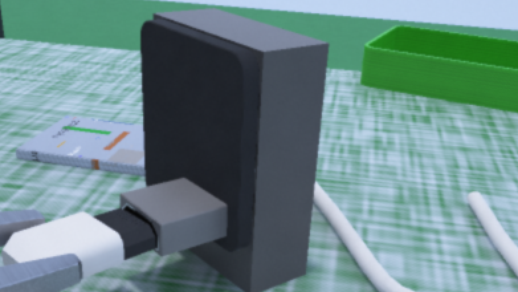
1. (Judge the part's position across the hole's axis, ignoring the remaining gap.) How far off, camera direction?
2 mm too close to the camera.
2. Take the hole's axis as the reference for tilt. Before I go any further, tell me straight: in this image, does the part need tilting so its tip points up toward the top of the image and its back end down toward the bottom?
No
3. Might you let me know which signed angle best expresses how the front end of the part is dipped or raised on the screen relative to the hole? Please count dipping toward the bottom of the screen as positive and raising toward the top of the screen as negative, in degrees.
-3°
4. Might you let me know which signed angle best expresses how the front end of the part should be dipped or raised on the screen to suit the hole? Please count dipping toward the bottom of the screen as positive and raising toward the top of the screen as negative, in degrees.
+3°
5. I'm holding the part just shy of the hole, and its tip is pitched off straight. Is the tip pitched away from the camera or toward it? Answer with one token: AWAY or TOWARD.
AWAY
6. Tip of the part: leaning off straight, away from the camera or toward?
Away
